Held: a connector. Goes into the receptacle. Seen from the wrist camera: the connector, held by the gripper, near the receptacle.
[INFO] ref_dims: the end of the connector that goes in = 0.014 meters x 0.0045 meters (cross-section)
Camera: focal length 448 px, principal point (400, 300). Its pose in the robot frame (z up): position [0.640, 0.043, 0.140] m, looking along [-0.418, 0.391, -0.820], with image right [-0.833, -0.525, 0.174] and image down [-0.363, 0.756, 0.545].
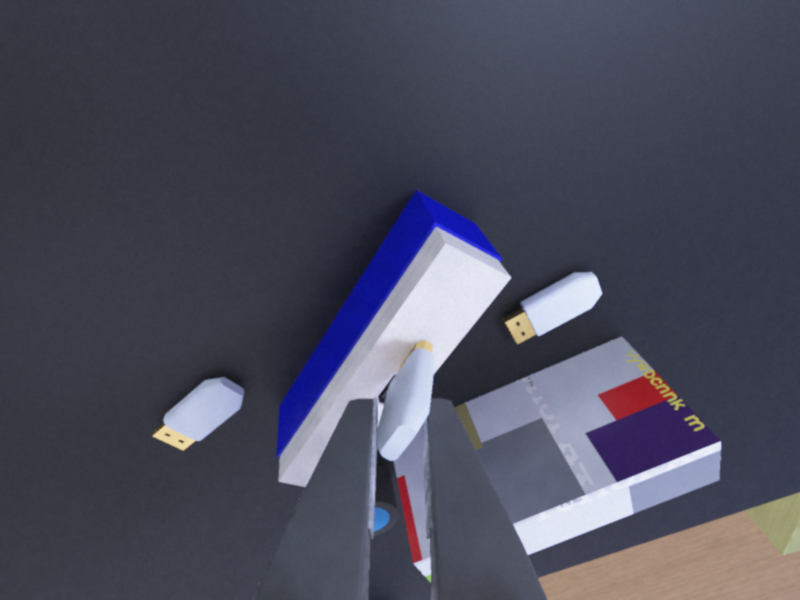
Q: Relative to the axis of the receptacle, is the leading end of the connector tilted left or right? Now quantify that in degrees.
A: Right, 15°
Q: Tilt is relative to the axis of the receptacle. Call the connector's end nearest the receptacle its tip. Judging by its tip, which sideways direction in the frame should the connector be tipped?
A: Left
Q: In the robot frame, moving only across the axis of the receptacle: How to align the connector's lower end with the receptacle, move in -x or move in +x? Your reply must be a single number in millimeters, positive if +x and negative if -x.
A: -0.9
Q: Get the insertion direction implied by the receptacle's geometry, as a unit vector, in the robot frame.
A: [0.00, 0.00, -1.00]
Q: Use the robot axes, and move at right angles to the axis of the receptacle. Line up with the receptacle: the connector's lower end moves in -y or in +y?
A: +y
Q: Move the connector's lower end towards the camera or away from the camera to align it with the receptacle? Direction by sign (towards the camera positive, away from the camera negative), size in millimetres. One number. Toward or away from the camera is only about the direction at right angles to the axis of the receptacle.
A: -11.1
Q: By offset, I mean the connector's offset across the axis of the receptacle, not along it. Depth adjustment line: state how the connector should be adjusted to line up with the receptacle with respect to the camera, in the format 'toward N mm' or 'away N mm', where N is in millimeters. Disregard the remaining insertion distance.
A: away 11.1 mm
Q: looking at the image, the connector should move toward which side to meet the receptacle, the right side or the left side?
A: the left side
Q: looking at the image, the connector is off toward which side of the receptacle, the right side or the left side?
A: the right side
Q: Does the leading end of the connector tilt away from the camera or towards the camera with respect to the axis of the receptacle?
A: Away
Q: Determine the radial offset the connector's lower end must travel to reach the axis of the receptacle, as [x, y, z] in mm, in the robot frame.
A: [-0.9, 14.5, 0.0]
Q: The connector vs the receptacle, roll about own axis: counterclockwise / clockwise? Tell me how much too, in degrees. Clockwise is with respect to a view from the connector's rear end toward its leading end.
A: Counterclockwise, 2°
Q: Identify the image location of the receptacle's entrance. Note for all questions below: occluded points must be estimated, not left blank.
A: (392, 387)
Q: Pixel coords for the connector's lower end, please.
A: (414, 357)
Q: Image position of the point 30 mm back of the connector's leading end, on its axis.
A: (402, 418)
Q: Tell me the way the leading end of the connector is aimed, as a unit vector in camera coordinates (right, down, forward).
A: [0.13, -0.38, 0.91]
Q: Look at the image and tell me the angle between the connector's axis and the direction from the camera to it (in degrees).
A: 30°
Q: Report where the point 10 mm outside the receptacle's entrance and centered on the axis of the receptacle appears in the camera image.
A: (397, 411)
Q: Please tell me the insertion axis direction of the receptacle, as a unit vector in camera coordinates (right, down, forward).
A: [-0.17, -0.55, 0.82]
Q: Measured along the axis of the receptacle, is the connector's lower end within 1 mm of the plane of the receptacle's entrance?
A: Yes
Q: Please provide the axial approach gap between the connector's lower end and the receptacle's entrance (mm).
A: 0.9 mm
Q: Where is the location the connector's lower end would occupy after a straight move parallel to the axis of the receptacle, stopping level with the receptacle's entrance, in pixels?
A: (414, 355)
